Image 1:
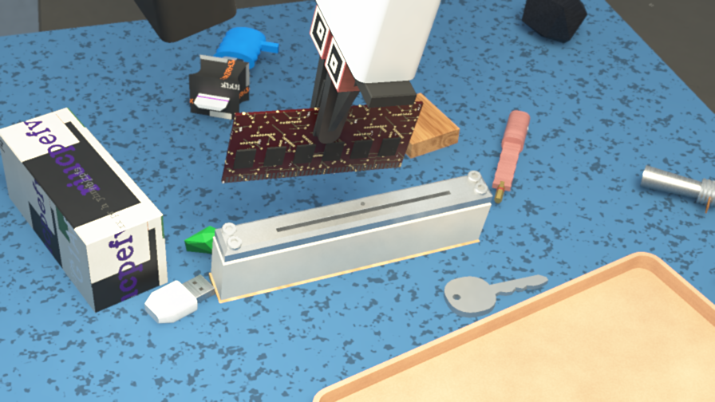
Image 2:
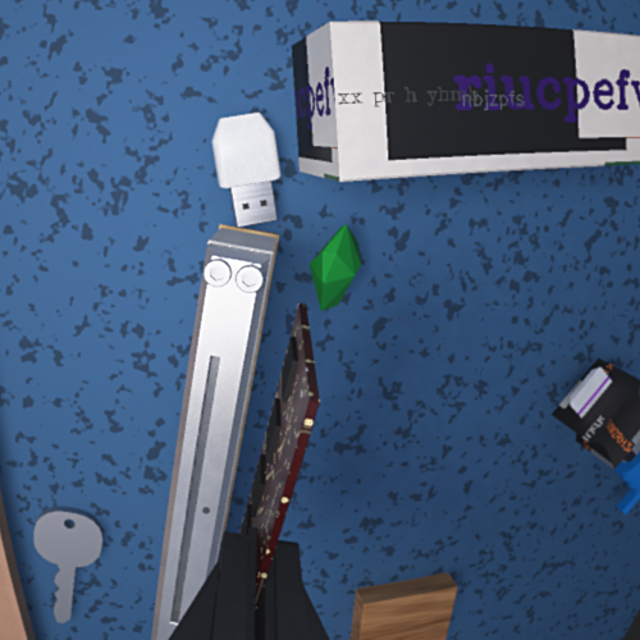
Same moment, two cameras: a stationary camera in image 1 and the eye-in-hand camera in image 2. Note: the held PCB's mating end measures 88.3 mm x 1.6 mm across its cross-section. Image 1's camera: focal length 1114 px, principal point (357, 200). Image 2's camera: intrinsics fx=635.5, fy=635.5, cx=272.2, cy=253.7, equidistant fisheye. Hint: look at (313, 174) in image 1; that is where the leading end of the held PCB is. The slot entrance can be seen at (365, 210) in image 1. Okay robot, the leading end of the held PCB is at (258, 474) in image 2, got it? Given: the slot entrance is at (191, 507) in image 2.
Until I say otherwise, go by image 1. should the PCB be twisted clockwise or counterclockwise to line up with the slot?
counterclockwise
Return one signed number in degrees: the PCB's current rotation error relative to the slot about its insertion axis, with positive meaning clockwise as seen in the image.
2.4
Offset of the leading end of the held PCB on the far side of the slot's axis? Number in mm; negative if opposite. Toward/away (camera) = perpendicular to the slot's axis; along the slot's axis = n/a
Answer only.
+2.4
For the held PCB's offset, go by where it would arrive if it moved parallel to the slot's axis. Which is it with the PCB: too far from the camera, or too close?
Too far from the camera, 2.4 mm.
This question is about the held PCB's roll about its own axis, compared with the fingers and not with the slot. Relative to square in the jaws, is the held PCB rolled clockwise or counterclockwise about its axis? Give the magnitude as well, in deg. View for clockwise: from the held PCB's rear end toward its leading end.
Clockwise, 0.6 degrees
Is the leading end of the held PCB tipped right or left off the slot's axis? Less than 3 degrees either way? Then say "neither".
Left
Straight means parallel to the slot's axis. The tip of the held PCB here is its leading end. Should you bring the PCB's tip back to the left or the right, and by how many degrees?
The right, 4.5°
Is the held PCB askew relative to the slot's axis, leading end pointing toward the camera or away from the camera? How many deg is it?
Toward, 5.8 degrees
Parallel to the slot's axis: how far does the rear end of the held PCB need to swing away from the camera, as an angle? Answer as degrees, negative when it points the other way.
-5.8
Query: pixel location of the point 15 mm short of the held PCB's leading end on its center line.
(320, 151)
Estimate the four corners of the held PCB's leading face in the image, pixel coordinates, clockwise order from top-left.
(225, 180), (395, 165), (396, 168), (226, 183)
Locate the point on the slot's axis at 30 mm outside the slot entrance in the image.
(375, 170)
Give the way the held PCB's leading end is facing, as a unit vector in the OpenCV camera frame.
[-0.23, 0.67, 0.70]
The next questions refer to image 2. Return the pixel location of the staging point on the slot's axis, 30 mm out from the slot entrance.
(172, 572)
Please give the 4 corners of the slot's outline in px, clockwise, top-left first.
(209, 361), (218, 363), (178, 620), (170, 618)
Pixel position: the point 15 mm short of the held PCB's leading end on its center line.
(256, 513)
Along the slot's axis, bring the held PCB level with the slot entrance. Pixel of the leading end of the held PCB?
(261, 445)
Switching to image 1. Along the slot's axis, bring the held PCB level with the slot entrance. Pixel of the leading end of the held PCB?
(309, 195)
